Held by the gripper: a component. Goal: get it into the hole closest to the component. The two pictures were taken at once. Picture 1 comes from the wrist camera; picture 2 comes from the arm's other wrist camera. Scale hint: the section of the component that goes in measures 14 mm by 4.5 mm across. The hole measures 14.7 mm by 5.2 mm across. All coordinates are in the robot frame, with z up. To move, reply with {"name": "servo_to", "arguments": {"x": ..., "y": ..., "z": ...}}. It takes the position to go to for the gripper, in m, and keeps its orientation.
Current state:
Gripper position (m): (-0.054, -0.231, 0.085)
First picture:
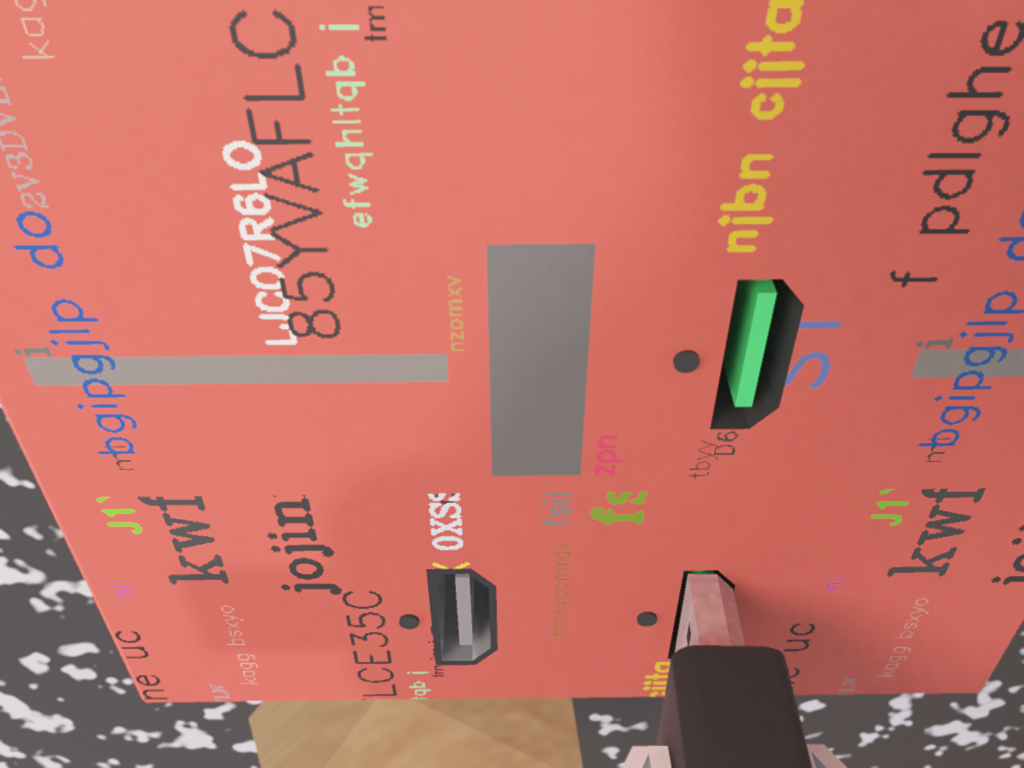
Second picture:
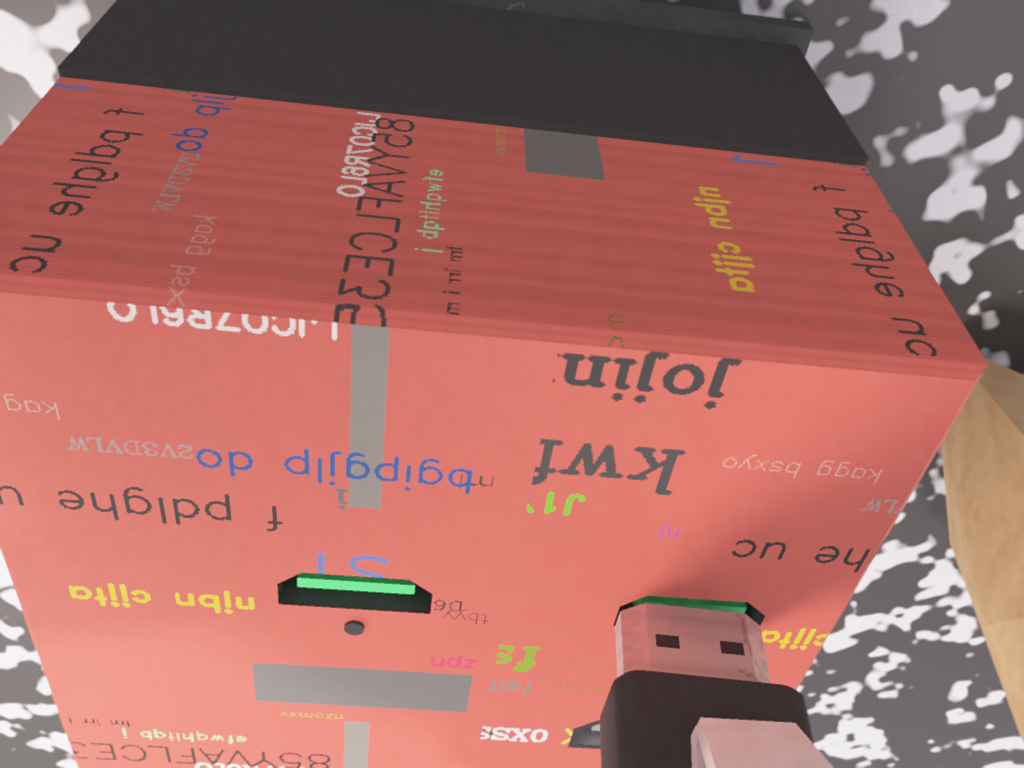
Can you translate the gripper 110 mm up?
{"name": "servo_to", "arguments": {"x": -0.054, "y": -0.231, "z": 0.195}}
